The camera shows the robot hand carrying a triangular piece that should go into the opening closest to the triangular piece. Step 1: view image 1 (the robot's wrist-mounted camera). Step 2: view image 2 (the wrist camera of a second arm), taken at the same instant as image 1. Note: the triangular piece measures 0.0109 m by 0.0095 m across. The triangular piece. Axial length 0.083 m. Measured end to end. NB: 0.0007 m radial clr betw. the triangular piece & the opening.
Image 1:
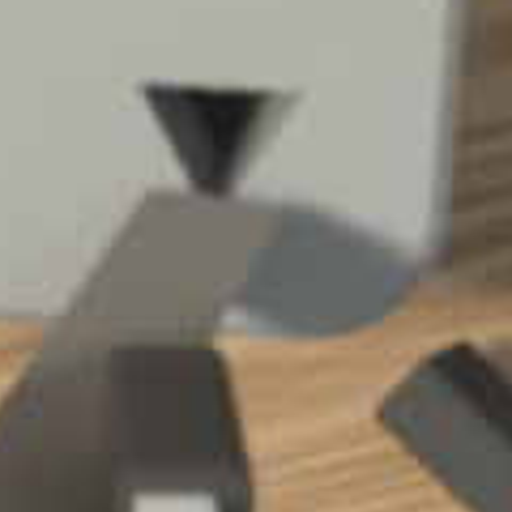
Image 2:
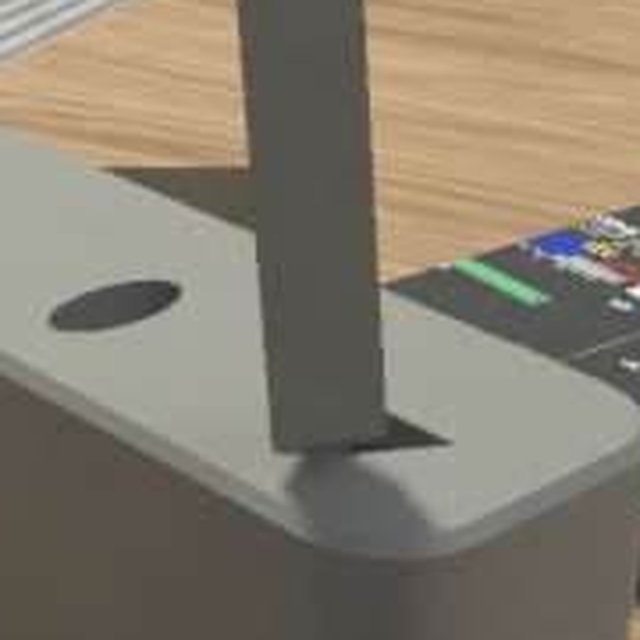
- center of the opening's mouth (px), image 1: (217, 134)
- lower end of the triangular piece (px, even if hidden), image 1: (214, 231)
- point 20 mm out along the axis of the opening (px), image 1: (213, 204)
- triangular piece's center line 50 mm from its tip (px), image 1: (89, 442)
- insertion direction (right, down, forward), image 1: [0.07, -0.23, 0.97]
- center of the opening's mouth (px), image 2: (376, 432)
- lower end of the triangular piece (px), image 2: (323, 439)
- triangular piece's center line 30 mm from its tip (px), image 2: (301, 121)
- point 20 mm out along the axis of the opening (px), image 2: (388, 238)
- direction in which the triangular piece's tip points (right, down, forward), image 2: [0.11, 0.90, 0.43]
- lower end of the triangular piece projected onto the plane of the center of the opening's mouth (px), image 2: (322, 458)
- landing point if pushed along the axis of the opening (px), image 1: (214, 224)
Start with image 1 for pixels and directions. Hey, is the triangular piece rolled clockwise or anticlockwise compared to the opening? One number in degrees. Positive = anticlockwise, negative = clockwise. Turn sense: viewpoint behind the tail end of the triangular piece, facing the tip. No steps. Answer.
-2.0
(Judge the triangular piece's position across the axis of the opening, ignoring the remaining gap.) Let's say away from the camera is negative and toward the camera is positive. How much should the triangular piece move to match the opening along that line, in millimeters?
+7.5 mm
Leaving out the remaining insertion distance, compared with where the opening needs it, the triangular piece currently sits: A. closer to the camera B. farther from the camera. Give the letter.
B
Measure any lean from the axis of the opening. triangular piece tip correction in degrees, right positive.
-8.5
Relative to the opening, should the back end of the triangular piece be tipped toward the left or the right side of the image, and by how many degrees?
Toward the right side, 8.5 degrees
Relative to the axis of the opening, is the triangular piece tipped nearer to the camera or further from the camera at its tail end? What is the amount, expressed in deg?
nearer, 0.2°
